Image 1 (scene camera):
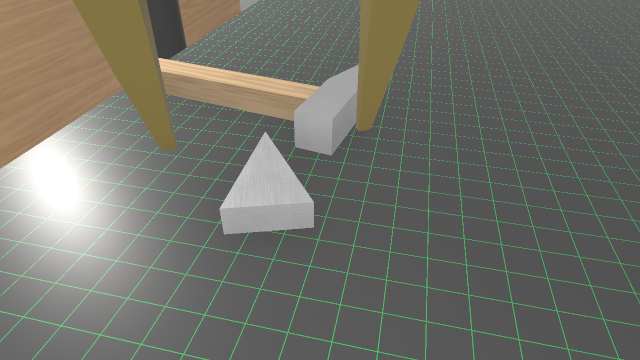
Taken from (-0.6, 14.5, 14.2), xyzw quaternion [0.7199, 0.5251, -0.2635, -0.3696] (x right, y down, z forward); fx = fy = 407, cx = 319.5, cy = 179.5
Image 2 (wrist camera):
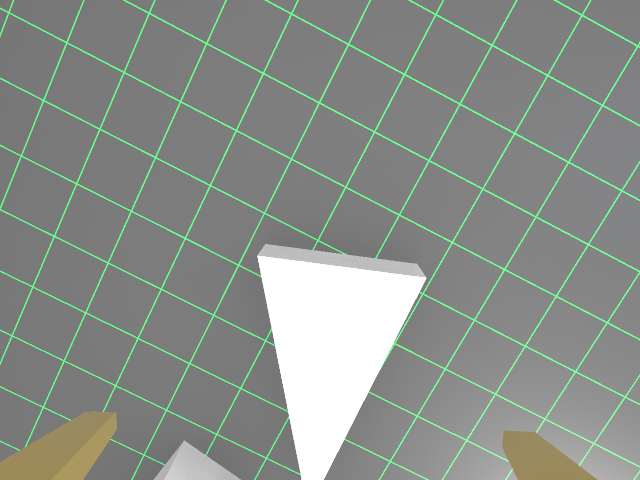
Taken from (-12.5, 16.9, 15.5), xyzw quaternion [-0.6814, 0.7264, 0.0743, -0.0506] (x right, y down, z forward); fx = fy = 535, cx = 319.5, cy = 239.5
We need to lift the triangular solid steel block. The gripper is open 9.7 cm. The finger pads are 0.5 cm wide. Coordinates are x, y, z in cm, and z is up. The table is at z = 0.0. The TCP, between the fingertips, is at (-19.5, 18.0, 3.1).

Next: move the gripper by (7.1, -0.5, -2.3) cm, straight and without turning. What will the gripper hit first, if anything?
Nothing

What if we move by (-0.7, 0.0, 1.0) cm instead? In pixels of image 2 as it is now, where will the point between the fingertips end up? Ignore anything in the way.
(306, 479)

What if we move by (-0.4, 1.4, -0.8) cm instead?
(259, 429)

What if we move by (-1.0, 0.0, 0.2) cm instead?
(311, 472)
